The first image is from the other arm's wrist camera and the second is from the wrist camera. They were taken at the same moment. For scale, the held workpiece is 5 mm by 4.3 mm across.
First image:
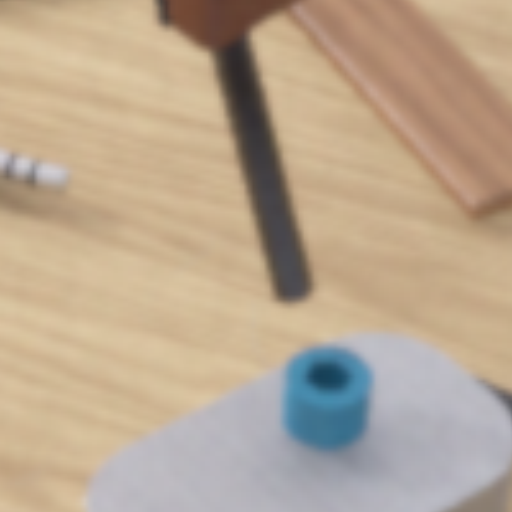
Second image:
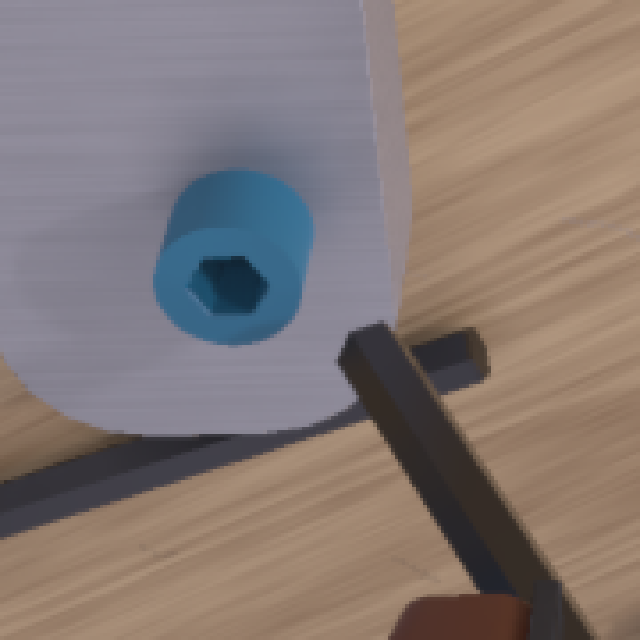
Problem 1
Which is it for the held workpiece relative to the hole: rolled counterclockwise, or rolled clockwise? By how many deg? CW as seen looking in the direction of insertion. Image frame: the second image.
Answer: 0 deg

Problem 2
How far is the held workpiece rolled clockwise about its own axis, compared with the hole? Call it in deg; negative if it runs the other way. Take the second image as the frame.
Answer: 0

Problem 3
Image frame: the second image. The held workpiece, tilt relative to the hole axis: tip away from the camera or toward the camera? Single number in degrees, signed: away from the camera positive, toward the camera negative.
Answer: 7

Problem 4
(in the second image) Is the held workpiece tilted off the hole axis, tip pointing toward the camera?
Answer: No
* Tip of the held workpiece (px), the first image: [295, 297]
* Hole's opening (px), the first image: [328, 375]
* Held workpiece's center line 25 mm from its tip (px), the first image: [242, 92]
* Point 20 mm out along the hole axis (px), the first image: [339, 241]
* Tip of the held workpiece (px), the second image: [367, 348]
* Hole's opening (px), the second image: [227, 287]
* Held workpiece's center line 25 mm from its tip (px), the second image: [510, 571]
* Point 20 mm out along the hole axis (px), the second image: [179, 480]
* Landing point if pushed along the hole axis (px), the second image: [372, 317]
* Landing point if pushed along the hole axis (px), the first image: [294, 319]

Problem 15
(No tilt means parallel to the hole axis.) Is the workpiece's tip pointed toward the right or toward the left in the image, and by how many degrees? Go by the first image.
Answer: Toward the right, 18°

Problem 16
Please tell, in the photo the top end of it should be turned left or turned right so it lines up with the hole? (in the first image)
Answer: right

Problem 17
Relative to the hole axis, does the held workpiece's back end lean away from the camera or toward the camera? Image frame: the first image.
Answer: Away

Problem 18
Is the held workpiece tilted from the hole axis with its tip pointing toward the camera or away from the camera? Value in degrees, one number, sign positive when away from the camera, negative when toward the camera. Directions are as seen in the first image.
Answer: -21

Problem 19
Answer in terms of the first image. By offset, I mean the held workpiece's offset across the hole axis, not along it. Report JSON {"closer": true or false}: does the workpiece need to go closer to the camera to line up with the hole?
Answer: {"closer": true}

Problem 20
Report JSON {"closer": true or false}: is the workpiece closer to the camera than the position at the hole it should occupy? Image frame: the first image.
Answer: {"closer": false}
